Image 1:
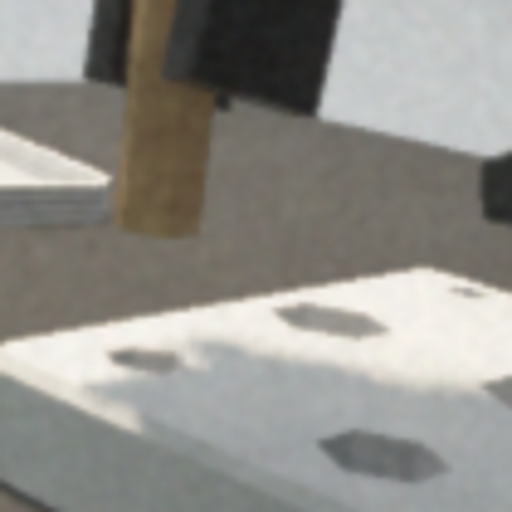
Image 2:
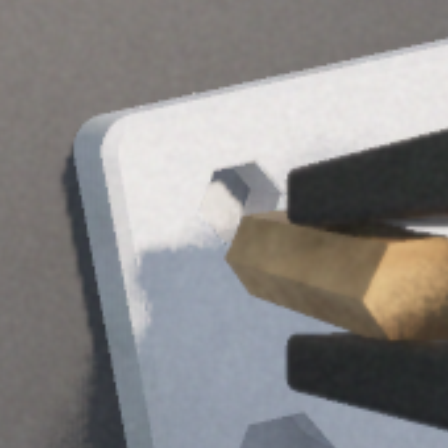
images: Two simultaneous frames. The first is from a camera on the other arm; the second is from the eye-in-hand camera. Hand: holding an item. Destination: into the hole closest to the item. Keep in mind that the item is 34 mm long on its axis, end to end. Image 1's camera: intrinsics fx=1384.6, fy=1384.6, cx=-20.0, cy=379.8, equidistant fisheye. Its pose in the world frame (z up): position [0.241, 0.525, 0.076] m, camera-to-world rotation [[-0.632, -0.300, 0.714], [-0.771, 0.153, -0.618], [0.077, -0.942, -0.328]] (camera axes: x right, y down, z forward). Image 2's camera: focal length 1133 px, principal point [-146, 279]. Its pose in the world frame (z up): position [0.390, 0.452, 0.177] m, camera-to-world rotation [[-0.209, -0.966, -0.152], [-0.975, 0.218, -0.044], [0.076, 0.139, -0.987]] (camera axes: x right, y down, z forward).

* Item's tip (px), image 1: [155, 228]
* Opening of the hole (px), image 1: [146, 358]
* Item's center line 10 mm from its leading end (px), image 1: [163, 153]
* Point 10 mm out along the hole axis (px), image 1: [155, 289]
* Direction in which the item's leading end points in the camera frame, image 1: [-0.08, 0.94, 0.33]
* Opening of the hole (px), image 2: [241, 203]
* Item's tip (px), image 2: [269, 252]
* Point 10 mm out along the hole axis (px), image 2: [271, 208]
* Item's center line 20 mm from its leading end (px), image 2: [348, 272]
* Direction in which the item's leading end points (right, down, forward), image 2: [-0.08, -0.14, 0.99]
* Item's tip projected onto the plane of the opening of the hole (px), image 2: [209, 236]
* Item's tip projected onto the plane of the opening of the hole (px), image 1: [138, 372]
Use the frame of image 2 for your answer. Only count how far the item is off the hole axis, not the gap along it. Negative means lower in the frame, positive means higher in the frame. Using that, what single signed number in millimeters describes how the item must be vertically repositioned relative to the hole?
+6 mm
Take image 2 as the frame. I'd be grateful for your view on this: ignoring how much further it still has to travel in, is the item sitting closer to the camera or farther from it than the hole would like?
closer
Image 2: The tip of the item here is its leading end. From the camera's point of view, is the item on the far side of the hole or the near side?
The near side
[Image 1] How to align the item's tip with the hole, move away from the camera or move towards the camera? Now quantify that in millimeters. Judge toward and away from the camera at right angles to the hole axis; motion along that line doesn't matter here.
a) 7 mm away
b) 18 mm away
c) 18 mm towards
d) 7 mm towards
a
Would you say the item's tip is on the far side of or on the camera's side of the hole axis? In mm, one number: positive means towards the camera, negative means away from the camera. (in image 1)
7
